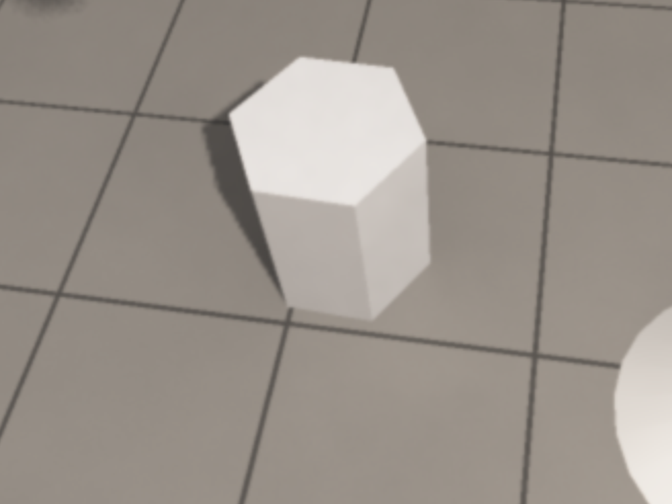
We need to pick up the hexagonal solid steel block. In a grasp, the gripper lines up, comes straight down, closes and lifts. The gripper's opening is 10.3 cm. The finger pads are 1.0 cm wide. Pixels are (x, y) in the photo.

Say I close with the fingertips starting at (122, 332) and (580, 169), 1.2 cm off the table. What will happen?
It's held firmly, and lifts cleanly.
